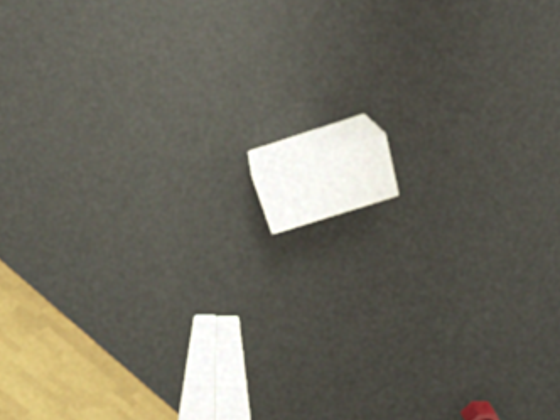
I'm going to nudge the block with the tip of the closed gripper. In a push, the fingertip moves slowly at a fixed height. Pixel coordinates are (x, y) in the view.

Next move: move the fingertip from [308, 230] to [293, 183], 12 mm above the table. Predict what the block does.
It slides, and turns clockwise by about 30° (seen from above).
